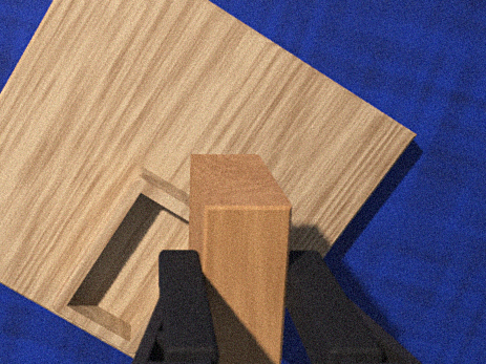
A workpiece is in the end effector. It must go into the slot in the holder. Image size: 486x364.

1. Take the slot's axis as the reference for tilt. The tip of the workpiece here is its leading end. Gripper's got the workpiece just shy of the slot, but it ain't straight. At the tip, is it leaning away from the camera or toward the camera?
Toward
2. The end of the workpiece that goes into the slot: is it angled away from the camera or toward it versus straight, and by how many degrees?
Toward the camera, 2°
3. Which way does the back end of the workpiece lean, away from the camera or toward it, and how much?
Away from the camera, 2 degrees.
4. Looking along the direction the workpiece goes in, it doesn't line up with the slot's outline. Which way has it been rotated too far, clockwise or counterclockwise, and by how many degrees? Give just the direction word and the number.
counterclockwise 32
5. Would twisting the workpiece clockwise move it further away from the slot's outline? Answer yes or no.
No
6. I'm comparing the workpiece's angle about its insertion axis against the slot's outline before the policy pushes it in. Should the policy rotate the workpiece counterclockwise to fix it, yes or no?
No.
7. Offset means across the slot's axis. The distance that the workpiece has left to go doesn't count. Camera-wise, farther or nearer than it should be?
Nearer
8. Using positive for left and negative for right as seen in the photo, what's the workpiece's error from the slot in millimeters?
-22.5 mm
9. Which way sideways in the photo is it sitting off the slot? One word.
right
